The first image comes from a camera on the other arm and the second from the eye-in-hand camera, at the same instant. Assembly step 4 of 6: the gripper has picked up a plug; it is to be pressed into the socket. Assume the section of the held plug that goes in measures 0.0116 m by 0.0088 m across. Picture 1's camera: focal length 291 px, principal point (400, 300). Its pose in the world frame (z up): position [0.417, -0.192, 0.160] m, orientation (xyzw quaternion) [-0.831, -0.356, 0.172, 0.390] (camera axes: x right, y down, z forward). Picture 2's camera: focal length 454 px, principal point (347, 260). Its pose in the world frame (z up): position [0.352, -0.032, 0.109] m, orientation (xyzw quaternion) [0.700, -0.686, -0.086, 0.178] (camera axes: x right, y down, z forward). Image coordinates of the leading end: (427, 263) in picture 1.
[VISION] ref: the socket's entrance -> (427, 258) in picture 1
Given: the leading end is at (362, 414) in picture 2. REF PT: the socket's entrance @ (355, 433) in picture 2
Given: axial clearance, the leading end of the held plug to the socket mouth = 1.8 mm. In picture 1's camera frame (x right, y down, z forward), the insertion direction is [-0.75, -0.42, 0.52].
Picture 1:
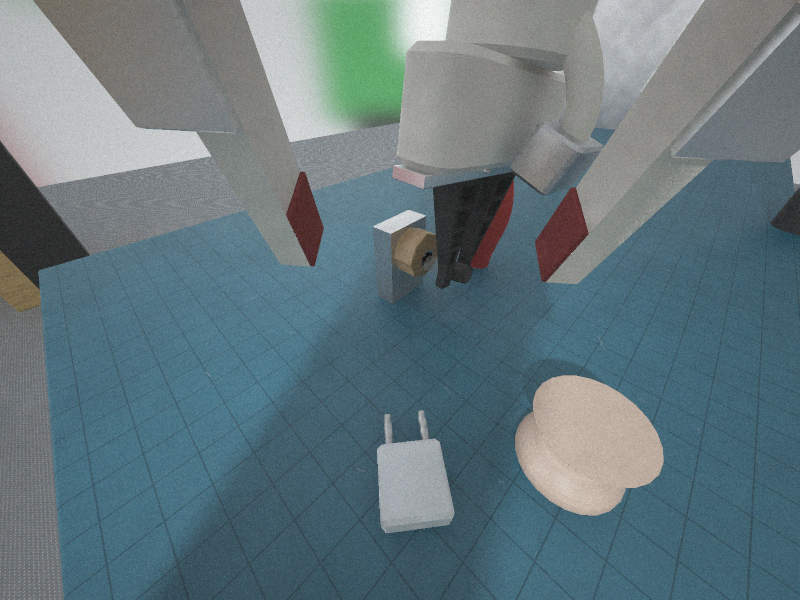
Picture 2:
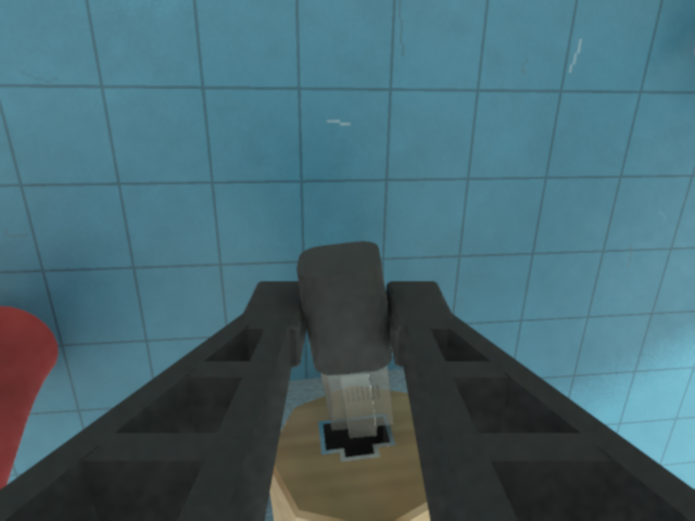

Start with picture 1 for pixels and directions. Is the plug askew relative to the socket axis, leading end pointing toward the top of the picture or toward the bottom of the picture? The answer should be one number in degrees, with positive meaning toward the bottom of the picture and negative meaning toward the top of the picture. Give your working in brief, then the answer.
Leading end at (427, 263)
30 mm back along its center line: (463, 273)
If it were straight, that would be at (460, 277)
The difference has a component of 5.0 px toward the top of the picture
At about 1.41 px/mm, that's 5.0 / 1.41 = 3.5 mm
Its back end leans asin(3.5 / 30) = 7° that way, so its leading end points toward the bottom of the picture
Final answer: 7
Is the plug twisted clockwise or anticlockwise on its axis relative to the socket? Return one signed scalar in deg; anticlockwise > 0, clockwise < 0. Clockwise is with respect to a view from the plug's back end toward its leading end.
-7
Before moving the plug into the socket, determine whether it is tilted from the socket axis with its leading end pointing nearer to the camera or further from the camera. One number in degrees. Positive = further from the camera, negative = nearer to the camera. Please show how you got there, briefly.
If it were straight, the plug would be seen about 60° from end-on
It's seen about 62° from end-on
Its back end leans 62 - 60 = 2° further from the camera, so its leading end points nearer to the camera
Final answer: -2
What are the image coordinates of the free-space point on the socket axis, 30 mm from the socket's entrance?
(460, 272)
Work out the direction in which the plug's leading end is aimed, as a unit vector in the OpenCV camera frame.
[-0.80, -0.31, 0.51]
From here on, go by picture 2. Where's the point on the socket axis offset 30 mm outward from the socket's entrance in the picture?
(349, 290)
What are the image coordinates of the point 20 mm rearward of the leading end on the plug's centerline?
(349, 331)
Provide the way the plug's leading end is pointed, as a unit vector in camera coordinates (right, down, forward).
[0.12, 0.88, 0.45]
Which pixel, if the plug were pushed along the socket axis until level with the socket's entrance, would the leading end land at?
(362, 422)
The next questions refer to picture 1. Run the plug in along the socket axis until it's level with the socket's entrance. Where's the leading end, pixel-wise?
(425, 262)
